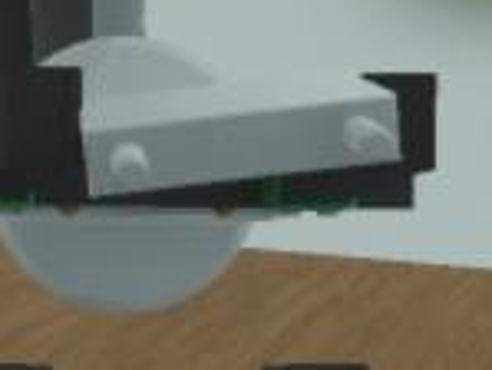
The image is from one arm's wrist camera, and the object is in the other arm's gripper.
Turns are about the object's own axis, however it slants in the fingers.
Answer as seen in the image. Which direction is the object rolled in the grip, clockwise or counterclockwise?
Counterclockwise
